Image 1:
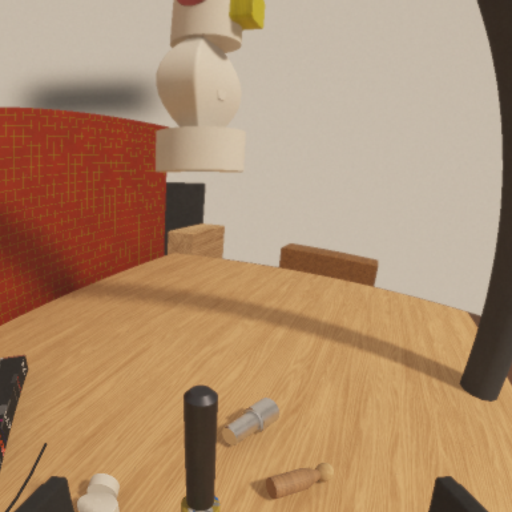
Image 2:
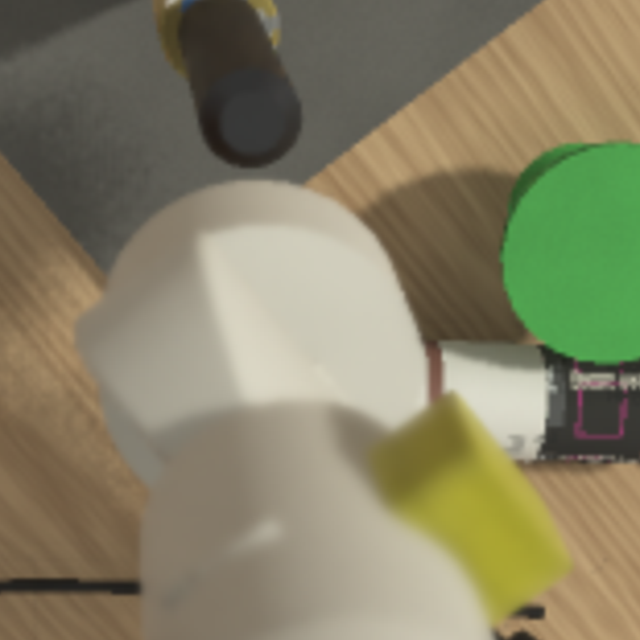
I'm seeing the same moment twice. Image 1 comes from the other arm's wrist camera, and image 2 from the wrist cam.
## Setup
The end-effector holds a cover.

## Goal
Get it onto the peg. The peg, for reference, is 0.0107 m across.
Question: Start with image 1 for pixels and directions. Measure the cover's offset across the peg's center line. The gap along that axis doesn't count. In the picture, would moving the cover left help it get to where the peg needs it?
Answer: No

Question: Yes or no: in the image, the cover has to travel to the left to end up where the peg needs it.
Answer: No

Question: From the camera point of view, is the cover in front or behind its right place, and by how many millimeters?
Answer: Behind, 4.4 mm

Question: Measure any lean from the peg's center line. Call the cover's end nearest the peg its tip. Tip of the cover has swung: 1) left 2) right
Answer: 2

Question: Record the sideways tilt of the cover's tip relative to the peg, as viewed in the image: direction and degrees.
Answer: Right, 2°
